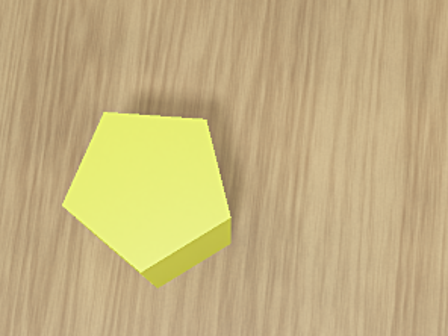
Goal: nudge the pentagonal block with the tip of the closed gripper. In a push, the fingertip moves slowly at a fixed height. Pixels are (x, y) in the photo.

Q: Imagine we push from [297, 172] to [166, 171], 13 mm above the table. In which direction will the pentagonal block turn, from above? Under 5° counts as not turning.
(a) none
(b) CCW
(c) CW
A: b
